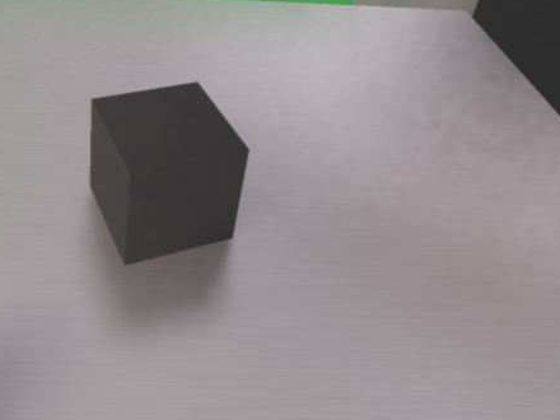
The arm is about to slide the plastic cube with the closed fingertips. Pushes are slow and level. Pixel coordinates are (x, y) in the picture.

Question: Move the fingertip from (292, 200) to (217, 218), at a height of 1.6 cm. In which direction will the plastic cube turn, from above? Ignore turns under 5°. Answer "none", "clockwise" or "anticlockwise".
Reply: clockwise
